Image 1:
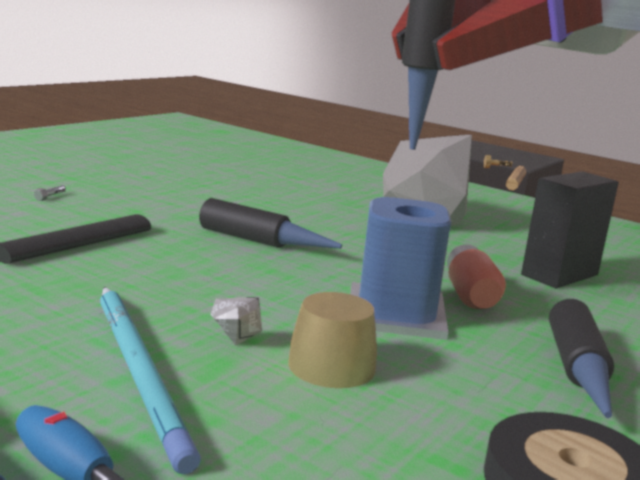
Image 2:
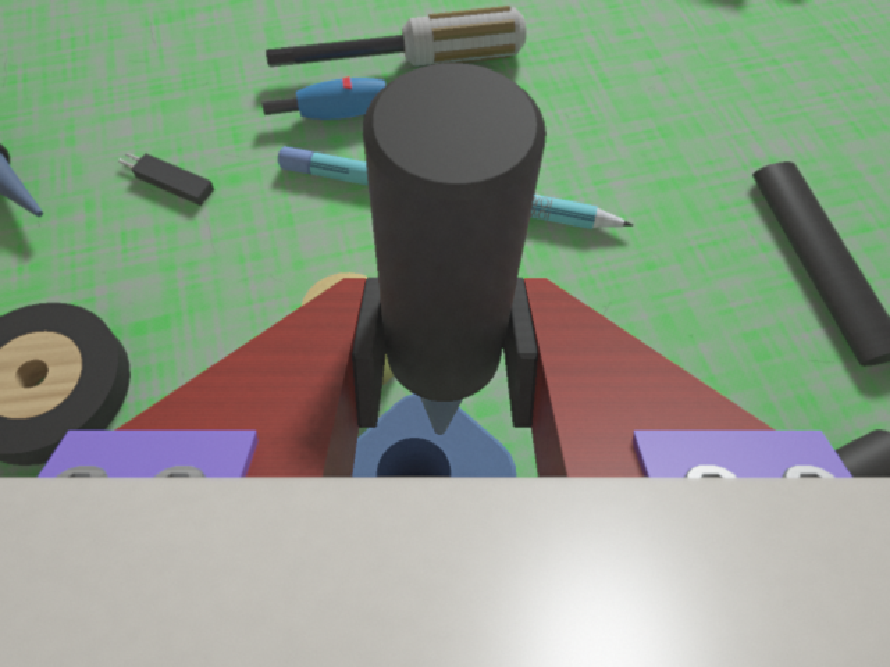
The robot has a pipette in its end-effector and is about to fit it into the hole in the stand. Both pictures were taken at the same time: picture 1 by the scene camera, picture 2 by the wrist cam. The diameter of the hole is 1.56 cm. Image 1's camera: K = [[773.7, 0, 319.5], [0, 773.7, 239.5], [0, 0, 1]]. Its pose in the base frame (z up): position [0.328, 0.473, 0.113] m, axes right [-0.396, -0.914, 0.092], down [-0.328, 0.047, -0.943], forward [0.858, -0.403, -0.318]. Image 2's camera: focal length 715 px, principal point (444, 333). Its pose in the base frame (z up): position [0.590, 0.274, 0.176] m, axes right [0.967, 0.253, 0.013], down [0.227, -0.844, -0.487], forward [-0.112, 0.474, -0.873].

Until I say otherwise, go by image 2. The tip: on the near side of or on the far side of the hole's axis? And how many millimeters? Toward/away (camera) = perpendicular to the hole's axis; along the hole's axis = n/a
0.4 mm to the far side

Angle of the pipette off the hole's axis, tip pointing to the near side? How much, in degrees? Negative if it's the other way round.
-0.6

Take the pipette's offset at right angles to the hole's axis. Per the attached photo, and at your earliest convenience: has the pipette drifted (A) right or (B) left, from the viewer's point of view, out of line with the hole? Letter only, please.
A

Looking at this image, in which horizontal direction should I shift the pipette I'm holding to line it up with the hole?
To the left.

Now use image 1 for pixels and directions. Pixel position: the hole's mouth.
(415, 211)

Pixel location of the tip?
(412, 149)

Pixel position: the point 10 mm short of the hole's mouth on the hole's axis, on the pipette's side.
(418, 186)

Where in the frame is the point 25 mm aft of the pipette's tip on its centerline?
(421, 83)

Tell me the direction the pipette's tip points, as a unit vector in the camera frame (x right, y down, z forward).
[-0.09, 0.95, 0.30]

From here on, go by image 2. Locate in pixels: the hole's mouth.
(413, 472)

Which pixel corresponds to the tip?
(440, 428)

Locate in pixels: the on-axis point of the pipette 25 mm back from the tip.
(442, 369)

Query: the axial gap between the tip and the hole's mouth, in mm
23.4

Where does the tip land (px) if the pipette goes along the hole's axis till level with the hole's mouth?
(439, 470)

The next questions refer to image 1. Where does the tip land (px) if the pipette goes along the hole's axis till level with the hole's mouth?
(404, 207)

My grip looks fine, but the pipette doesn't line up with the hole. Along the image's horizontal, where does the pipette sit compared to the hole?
To the left of it.

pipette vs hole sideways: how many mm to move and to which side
4.3 mm, right
